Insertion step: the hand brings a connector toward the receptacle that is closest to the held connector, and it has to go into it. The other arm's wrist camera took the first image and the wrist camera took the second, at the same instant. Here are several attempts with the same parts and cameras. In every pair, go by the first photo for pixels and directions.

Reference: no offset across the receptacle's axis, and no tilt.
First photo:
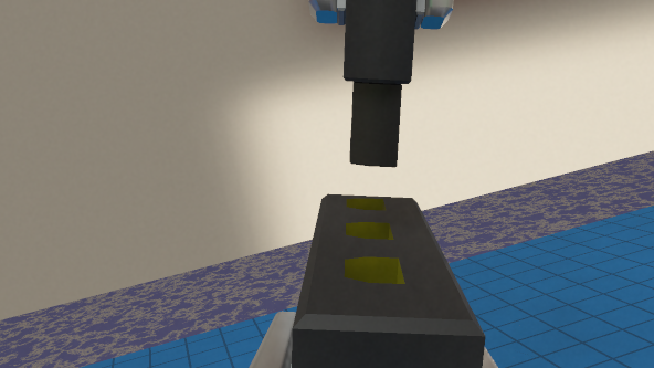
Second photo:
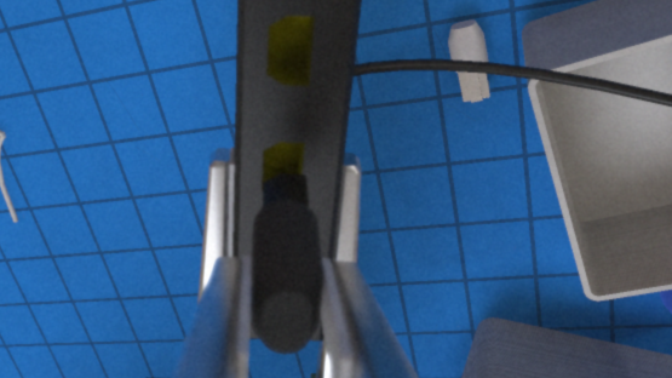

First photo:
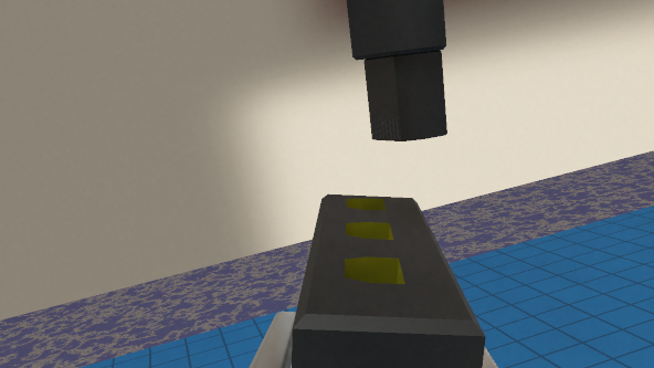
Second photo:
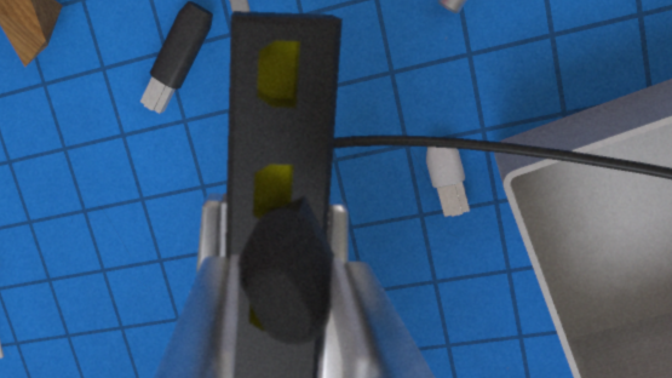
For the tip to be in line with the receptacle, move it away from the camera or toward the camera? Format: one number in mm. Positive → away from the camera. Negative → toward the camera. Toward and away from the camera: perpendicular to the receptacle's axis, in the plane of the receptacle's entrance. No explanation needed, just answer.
2.5

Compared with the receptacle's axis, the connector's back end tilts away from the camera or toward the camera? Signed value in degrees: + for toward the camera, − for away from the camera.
1

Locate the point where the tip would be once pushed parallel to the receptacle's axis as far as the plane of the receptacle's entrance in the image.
[399, 234]

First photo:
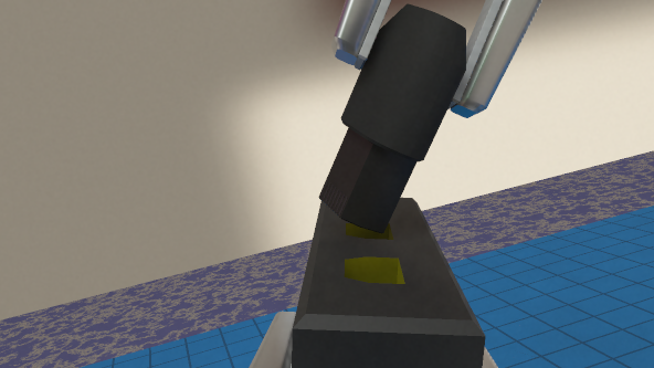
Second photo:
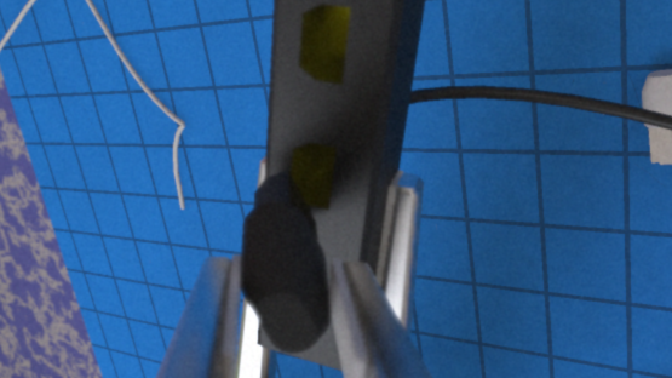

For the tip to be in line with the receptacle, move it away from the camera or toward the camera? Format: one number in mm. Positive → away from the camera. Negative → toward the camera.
5.7

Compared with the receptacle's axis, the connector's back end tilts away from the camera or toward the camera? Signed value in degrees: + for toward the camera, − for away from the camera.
1

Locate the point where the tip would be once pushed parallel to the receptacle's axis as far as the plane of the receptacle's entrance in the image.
[346, 235]

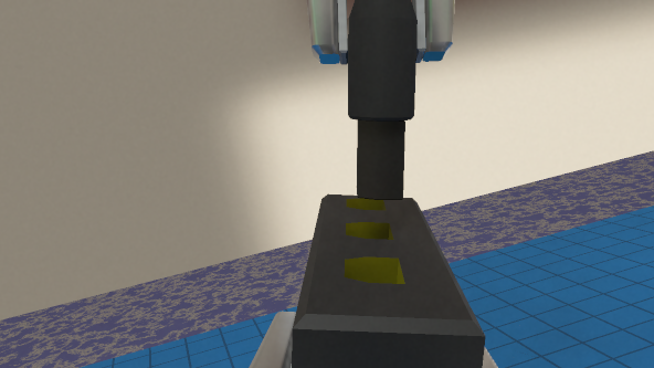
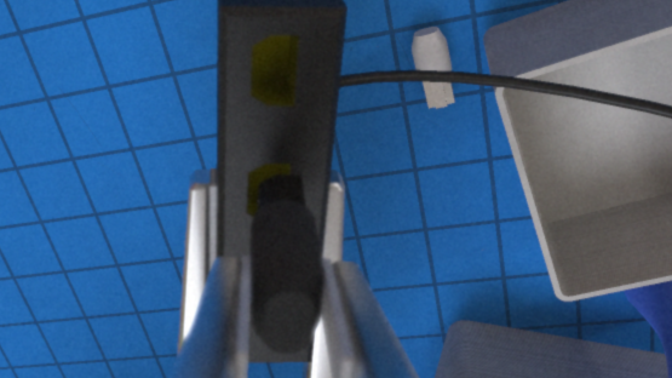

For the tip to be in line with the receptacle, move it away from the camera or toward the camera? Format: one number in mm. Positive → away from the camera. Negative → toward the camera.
-1.7

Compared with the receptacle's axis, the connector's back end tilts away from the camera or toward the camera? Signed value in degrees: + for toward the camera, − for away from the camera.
0

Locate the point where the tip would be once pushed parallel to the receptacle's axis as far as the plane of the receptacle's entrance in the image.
[376, 228]
